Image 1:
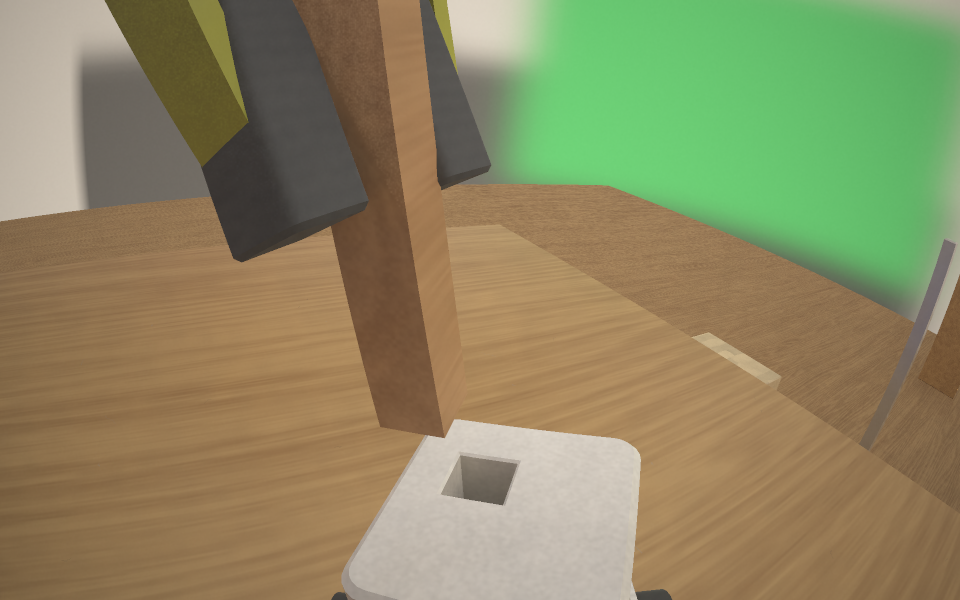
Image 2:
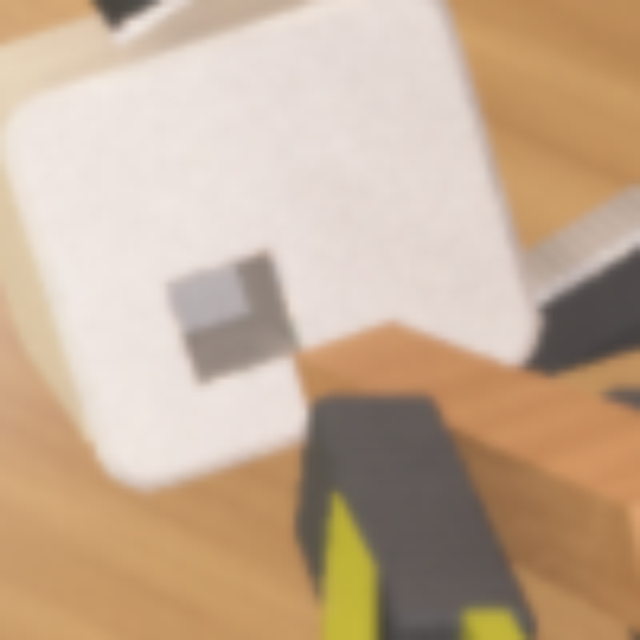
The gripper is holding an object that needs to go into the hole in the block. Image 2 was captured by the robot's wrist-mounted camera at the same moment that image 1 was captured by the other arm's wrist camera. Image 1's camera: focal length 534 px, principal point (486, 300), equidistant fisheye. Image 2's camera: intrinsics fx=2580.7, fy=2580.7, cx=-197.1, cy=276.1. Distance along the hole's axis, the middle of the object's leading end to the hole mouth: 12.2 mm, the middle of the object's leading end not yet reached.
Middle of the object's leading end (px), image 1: (425, 411)
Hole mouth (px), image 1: (480, 477)
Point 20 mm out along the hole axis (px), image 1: (471, 330)
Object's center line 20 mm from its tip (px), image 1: (391, 233)
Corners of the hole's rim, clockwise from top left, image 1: (459, 453), (517, 461), (502, 503), (440, 492)
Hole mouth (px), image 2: (235, 319)
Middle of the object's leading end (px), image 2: (353, 387)
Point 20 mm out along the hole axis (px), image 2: (297, 369)
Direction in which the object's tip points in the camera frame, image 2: [-0.14, -0.12, 0.98]
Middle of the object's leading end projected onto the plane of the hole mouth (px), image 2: (311, 355)
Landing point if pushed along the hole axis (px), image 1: (435, 495)
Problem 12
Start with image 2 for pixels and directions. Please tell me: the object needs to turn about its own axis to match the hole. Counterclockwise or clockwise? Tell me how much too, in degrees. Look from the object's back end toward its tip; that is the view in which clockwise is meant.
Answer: 2 degrees counterclockwise
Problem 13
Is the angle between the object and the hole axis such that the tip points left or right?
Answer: Left
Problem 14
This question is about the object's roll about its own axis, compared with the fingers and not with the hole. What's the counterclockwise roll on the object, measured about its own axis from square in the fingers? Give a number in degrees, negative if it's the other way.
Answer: +16
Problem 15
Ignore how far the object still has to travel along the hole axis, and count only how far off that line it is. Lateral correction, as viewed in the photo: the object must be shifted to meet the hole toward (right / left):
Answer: Left
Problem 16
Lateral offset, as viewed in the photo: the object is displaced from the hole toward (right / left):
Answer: Right
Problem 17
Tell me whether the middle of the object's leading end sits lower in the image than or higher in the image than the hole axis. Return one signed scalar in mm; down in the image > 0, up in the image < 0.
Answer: +2.6
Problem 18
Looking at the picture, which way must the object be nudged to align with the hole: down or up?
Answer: Up
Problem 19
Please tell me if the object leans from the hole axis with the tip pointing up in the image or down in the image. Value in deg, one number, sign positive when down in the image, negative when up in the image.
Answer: +1
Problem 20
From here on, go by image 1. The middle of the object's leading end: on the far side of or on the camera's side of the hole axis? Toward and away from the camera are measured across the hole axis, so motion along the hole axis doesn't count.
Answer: Camera's side
